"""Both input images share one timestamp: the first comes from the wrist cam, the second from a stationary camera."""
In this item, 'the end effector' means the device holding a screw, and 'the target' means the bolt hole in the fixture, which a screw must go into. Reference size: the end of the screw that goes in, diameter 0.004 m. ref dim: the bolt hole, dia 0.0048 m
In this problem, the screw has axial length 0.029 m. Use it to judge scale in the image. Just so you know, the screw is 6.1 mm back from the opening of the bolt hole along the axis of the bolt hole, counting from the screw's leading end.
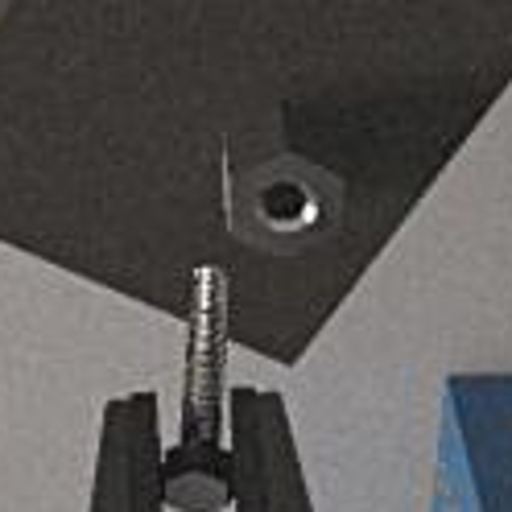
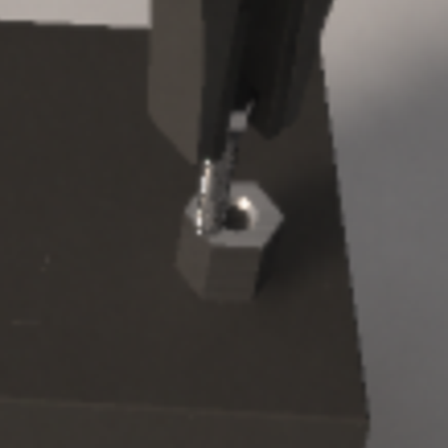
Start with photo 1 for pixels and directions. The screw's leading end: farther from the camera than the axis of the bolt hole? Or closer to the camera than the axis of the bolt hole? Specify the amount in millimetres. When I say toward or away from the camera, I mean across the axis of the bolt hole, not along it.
4 mm farther
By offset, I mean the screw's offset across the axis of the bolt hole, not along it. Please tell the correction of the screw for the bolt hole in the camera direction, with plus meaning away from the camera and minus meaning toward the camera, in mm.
-4 mm
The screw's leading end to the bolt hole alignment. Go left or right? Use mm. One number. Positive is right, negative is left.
8
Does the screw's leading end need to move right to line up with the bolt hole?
Yes
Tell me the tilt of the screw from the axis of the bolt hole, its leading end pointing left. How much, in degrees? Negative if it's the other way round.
-6
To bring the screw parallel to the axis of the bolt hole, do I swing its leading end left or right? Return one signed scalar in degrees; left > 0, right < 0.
6
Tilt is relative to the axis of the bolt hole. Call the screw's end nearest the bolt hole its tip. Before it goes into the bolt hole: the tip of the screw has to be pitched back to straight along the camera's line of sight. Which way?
Away from the lens
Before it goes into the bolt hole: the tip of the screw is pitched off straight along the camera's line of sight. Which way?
Toward the lens
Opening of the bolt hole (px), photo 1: (285,206)
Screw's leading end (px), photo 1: (211,278)
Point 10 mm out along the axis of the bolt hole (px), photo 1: (294,262)
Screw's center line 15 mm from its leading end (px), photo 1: (204,383)
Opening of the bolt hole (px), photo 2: (234,213)
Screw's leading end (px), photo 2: (209,224)
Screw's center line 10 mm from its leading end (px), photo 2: (216,180)
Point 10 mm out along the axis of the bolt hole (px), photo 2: (243,162)
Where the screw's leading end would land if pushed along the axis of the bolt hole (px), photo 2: (204,255)
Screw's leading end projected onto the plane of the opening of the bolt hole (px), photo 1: (209,244)
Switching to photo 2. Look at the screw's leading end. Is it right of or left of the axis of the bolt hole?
Left
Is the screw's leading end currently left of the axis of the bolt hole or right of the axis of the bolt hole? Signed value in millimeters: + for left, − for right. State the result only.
3
